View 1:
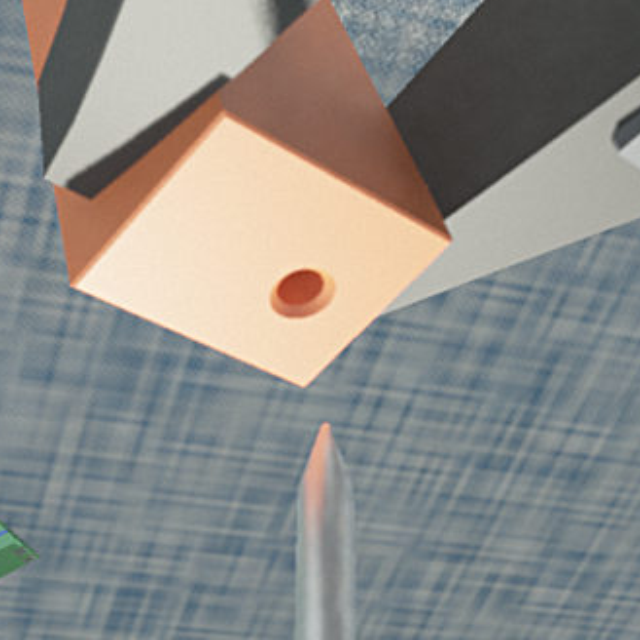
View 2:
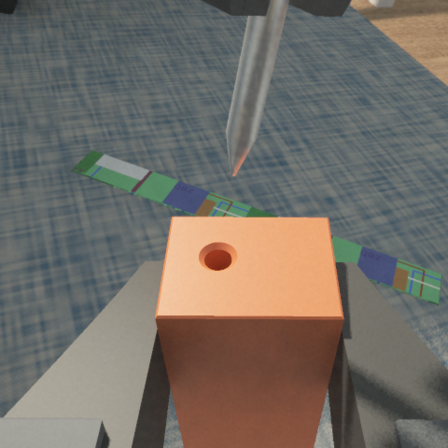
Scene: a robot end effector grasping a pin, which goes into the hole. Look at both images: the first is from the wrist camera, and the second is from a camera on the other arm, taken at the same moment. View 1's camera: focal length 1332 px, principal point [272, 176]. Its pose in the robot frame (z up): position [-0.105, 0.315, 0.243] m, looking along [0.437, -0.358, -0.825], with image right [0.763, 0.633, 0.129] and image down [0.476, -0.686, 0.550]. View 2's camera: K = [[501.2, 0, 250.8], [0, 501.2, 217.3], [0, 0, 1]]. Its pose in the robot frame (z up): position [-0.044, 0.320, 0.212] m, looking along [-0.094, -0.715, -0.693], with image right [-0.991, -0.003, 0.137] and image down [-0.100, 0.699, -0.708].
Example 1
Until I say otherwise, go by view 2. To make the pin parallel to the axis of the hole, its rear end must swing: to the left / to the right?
Left
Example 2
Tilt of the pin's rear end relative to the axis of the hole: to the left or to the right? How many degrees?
Right, 12°
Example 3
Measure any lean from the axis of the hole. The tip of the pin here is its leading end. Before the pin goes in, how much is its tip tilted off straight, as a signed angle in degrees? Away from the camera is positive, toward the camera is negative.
-9°
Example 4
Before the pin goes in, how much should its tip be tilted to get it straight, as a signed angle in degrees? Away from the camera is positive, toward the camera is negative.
+9°
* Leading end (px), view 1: [325, 425]
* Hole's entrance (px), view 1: [302, 293]
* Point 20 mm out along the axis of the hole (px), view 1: [366, 469]
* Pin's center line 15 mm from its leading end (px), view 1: [325, 593]
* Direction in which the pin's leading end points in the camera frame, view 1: [0.03, -0.62, 0.78]
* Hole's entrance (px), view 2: [218, 256]
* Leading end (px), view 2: [232, 175]
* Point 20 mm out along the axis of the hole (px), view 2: [211, 154]
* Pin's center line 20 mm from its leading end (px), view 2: [265, 24]
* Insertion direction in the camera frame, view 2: [-0.01, 0.71, 0.70]
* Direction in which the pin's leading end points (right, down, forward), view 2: [-0.20, 0.81, 0.55]
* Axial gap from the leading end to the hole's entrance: 16.2 mm
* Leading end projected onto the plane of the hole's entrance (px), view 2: [234, 254]
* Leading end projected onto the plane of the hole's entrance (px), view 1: [277, 286]
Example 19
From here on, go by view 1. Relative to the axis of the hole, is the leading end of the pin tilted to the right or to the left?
Right
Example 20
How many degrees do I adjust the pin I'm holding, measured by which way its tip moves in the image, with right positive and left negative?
-15°
